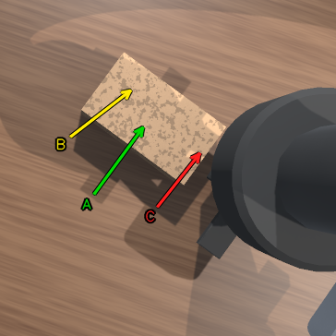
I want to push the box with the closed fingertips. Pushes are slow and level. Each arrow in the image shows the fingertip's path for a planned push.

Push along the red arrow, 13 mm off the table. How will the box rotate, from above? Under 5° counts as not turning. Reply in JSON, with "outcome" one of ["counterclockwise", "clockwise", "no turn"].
{"outcome": "counterclockwise"}
